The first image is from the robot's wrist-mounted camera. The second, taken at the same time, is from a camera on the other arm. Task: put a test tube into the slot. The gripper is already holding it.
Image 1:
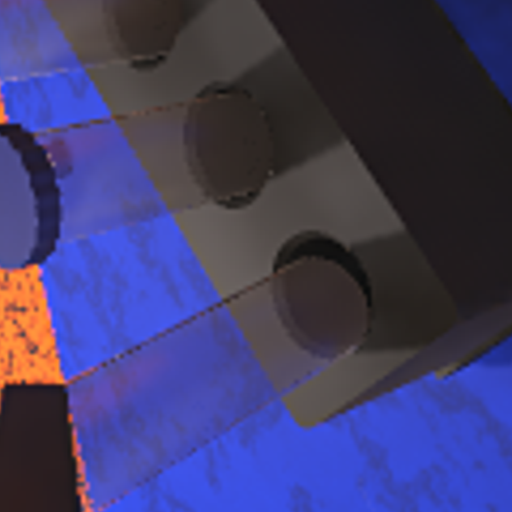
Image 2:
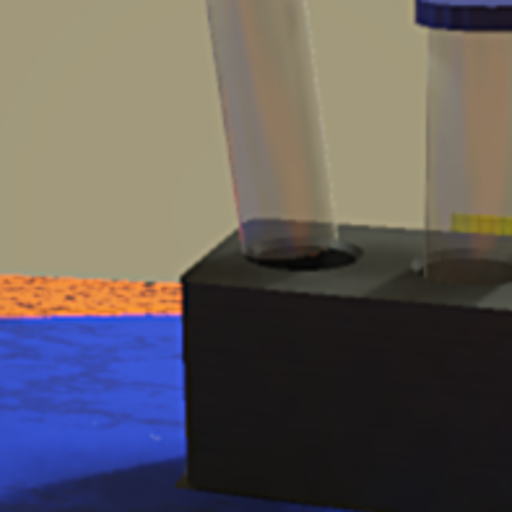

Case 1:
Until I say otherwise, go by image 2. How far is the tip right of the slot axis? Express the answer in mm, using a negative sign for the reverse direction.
-3

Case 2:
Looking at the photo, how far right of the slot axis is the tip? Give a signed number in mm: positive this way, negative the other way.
-3

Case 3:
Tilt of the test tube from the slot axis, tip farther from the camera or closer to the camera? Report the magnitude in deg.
Closer, 0.4°

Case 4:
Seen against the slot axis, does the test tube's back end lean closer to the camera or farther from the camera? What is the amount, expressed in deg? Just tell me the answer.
Farther, 0.4°

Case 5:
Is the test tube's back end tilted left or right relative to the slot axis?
Left

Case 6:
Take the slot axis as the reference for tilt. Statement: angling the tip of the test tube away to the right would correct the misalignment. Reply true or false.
false

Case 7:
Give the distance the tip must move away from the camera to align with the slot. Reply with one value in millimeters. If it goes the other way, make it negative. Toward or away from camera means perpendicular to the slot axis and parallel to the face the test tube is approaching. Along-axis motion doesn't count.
0
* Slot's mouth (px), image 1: (319, 295)
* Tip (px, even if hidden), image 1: (325, 306)
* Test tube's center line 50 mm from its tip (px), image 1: (176, 391)
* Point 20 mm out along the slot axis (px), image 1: (257, 318)
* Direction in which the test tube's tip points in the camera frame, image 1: [0.73, -0.38, 0.57]
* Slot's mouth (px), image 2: (304, 253)
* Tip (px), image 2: (290, 247)
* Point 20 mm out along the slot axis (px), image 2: (303, 175)
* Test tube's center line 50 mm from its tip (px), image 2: (262, 50)
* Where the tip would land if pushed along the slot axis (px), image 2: (290, 253)
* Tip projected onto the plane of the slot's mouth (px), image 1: (329, 304)

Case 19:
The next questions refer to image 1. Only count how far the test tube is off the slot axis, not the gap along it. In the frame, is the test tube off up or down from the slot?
down

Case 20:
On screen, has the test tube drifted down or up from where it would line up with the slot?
Down
